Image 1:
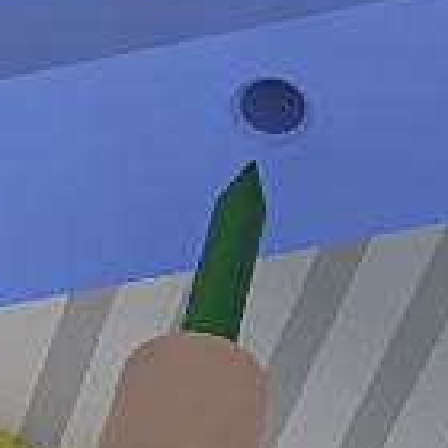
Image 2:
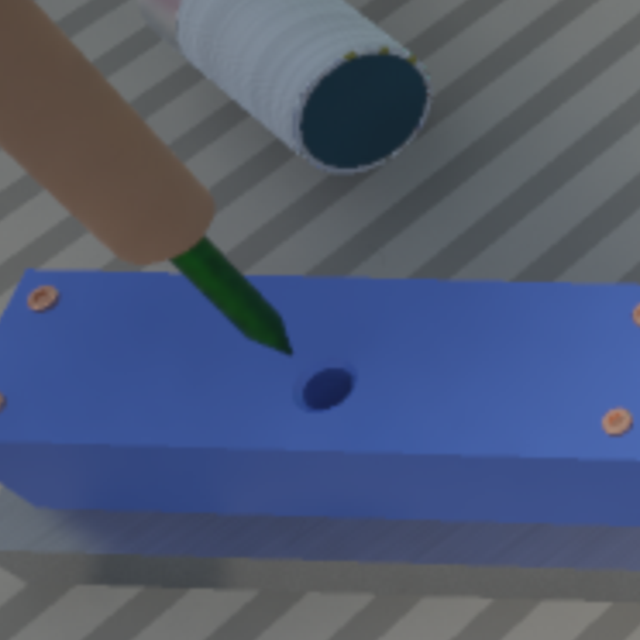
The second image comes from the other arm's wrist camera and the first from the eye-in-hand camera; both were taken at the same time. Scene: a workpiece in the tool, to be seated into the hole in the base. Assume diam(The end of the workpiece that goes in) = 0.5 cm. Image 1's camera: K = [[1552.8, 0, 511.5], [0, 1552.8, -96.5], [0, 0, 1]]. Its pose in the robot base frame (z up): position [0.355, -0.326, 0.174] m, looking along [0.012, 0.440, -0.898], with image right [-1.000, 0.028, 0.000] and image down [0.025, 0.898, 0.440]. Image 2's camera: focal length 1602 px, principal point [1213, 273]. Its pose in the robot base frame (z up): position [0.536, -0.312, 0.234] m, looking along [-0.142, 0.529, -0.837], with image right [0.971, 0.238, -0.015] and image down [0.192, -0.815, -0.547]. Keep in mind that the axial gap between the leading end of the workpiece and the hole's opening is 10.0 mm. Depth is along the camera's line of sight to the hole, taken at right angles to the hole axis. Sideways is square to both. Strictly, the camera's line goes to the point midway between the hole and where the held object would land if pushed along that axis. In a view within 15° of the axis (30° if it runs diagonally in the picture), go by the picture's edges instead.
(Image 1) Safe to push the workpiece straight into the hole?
Yes. It's lined up and straight, so push it straight in.
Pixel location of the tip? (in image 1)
[252, 163]
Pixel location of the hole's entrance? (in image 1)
[271, 112]
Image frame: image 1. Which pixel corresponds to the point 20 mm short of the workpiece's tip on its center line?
[218, 296]
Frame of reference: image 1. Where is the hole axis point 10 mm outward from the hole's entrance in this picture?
[257, 167]
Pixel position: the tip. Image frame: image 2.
[290, 353]
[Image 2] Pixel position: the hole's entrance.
[324, 385]
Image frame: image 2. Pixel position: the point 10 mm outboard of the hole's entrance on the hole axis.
[289, 349]
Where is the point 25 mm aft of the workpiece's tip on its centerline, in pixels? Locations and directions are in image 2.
[190, 252]
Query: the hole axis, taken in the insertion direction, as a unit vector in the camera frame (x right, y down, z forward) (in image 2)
[0.01, 0.55, 0.84]
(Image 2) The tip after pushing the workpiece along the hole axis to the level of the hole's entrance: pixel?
[325, 389]
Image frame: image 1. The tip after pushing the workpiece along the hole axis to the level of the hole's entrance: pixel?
[266, 107]
